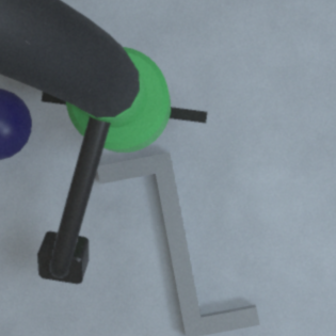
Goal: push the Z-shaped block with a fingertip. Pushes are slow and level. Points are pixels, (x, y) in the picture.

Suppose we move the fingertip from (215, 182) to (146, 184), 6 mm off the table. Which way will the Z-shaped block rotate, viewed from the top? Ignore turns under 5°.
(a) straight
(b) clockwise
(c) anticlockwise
c

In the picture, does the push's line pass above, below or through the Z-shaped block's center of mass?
Above it

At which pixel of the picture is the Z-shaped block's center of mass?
(178, 244)

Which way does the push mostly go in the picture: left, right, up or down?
left
